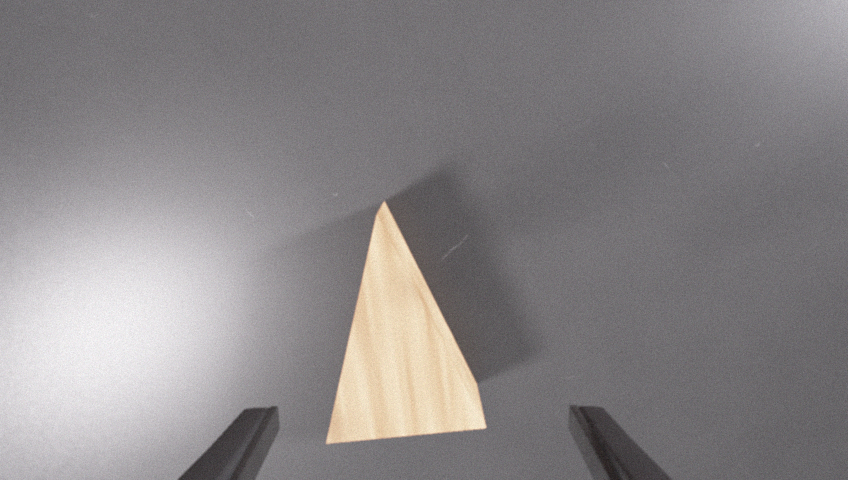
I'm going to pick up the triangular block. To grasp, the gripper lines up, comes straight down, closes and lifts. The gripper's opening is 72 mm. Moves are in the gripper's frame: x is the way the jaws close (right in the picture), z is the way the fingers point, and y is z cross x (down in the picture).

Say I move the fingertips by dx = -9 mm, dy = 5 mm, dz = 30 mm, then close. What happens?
The fingers miss it, and close on air.

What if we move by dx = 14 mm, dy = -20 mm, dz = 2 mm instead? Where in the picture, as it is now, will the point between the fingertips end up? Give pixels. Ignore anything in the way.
[480, 338]

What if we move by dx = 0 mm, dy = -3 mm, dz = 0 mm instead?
[423, 406]

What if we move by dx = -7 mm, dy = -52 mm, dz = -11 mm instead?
[387, 217]

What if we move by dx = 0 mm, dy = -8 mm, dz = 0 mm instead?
[423, 385]

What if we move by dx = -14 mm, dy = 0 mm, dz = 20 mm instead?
[374, 377]

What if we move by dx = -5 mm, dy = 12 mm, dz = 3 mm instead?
[405, 451]

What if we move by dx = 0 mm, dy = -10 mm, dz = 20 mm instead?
[423, 343]
